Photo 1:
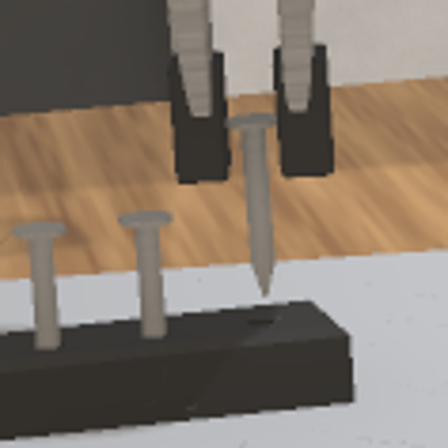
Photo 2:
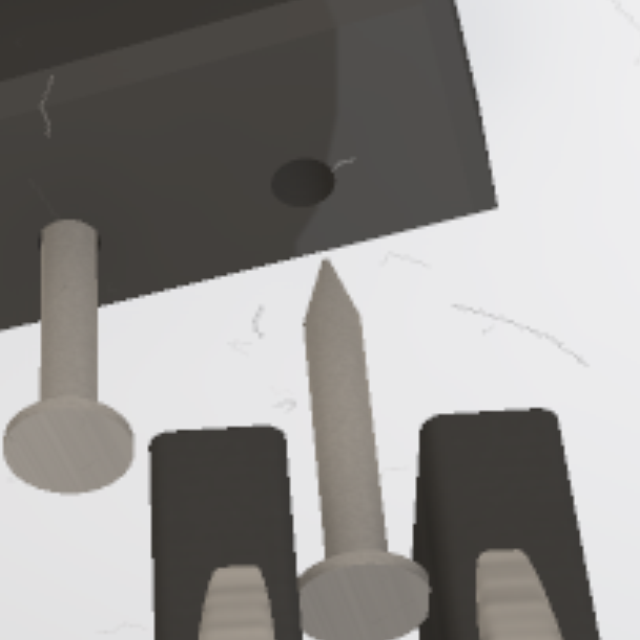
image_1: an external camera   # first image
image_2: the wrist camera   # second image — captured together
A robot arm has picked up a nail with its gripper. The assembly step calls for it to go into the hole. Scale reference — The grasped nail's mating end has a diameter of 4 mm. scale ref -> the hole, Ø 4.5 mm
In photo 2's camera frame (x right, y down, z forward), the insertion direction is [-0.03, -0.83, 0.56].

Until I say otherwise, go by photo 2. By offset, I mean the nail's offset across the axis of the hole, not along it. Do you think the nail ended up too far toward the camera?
No

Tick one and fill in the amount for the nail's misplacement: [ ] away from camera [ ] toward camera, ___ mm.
Away from camera, 3 mm
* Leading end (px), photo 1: [265, 297]
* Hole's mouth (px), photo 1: [260, 322]
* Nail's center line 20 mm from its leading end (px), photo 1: [256, 178]
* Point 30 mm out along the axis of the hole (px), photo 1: [247, 145]
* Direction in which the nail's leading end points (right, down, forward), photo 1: [0.11, 0.98, 0.15]
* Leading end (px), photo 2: [325, 261]
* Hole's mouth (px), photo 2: [303, 183]
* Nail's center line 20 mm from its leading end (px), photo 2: [348, 480]
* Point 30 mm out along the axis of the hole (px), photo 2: [336, 515]
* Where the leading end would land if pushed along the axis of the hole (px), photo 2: [320, 213]
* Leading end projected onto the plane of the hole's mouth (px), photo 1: [267, 326]
